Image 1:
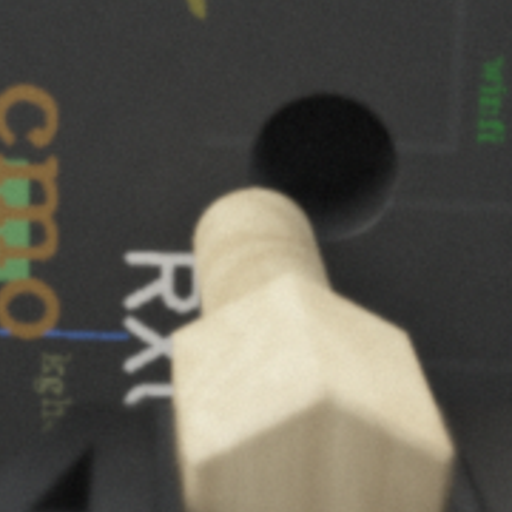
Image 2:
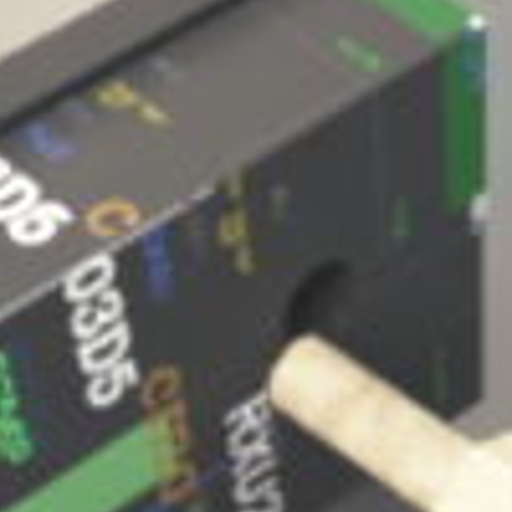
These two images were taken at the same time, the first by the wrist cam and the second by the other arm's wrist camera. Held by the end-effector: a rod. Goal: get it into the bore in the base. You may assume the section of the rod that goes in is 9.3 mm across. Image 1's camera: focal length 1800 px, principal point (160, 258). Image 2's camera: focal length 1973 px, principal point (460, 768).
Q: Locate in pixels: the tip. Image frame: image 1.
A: (253, 245)
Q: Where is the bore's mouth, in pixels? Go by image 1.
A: (323, 167)
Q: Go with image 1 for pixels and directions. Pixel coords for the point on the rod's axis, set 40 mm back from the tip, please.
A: (309, 493)
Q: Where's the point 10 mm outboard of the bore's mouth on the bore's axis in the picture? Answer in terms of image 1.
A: (323, 199)
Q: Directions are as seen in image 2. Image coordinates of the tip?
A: (296, 371)
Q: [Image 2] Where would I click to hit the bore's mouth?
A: (321, 306)
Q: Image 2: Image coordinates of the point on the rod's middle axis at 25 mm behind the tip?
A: (459, 484)
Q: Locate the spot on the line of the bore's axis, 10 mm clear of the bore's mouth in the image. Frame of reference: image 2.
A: (379, 350)
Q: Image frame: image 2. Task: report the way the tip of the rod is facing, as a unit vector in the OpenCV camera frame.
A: [-0.77, -0.57, 0.28]
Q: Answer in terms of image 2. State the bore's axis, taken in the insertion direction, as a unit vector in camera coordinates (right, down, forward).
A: [-0.69, -0.60, 0.40]
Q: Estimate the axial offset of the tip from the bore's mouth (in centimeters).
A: 0.09 cm
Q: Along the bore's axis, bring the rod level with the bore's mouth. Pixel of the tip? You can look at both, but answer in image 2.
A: (291, 367)
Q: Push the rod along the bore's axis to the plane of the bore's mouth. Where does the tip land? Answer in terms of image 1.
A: (254, 242)
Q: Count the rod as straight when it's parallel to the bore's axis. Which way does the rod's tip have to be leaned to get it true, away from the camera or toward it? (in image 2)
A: Away
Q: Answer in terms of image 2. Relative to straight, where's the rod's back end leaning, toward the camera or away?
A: It's leaning away from the camera.
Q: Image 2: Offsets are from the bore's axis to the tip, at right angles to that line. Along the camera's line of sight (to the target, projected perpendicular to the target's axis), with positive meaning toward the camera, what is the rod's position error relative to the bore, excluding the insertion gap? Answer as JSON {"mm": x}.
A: {"mm": -2.5}
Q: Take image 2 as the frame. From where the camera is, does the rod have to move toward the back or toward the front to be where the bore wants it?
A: front
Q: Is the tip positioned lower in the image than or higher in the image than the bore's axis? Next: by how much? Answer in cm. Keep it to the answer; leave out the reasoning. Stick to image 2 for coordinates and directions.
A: Lower, 0.77 cm
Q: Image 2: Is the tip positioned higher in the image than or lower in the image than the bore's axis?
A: Lower
